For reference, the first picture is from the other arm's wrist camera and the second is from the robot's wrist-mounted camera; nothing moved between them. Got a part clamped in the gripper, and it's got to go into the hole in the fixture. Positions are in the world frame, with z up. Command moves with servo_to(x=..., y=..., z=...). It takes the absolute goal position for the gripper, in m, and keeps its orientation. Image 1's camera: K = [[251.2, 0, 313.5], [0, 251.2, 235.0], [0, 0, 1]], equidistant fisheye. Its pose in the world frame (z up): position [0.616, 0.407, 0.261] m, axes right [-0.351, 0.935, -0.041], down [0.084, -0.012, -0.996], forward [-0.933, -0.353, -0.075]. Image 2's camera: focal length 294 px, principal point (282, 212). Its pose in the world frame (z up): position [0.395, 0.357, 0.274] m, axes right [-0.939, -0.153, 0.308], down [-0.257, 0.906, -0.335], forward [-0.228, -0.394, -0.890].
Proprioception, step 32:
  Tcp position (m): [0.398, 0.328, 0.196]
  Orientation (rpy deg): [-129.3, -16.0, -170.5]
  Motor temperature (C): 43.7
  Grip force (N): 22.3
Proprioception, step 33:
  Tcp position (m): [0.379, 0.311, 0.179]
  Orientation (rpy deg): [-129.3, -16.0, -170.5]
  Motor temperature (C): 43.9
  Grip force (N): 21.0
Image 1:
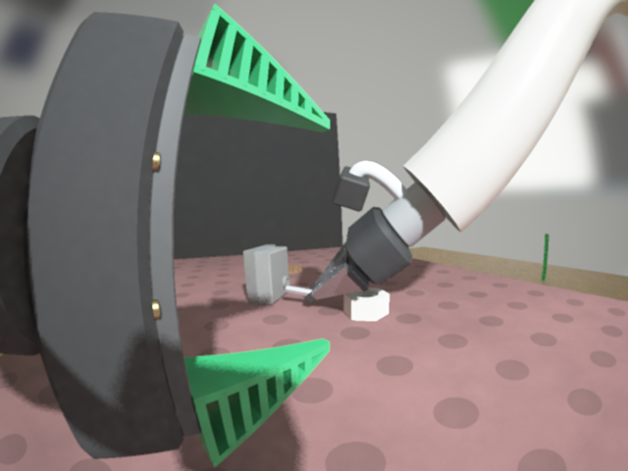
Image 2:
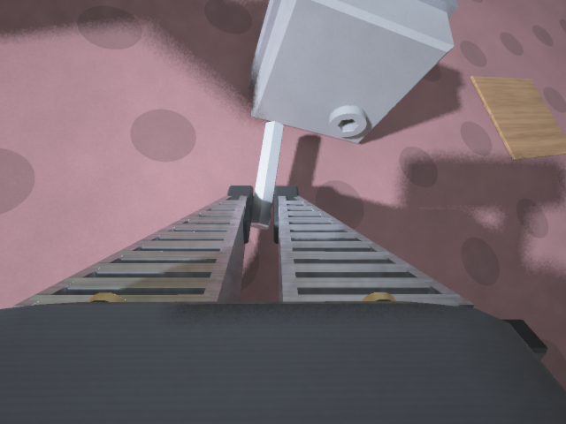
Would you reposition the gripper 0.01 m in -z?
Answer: servo_to(x=0.379, y=0.311, z=0.169)
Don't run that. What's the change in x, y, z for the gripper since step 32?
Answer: [-0.019, -0.017, -0.017]
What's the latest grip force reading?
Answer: 21.0 N
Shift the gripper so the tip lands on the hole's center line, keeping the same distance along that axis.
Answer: servo_to(x=0.347, y=0.308, z=0.178)
